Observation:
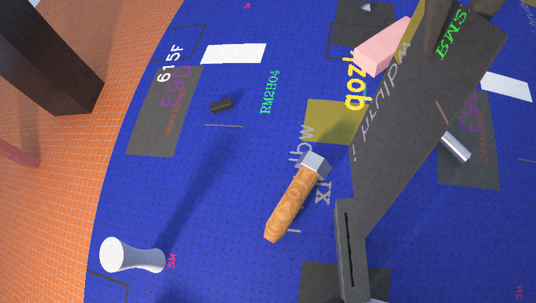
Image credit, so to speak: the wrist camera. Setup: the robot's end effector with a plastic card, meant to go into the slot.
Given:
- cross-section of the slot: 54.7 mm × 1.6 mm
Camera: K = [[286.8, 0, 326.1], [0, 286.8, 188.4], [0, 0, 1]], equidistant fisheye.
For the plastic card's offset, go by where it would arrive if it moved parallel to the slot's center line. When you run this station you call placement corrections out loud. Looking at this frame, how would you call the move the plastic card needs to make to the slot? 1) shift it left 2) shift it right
2

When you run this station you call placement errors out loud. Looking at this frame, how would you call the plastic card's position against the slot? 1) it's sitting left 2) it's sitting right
1

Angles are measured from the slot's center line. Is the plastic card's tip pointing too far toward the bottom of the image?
Yes

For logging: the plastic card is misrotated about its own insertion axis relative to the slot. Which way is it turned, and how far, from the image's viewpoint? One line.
clockwise 7.2 degrees

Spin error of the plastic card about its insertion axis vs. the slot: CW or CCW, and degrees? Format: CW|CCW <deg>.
CW 7.2

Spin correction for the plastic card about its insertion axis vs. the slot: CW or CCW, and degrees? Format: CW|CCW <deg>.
CCW 7.2

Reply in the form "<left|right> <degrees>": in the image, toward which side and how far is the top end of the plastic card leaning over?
right 17.7

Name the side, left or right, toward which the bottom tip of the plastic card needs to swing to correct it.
right

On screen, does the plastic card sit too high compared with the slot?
Yes

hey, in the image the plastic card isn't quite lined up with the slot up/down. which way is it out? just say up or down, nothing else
up

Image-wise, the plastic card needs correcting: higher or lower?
Lower
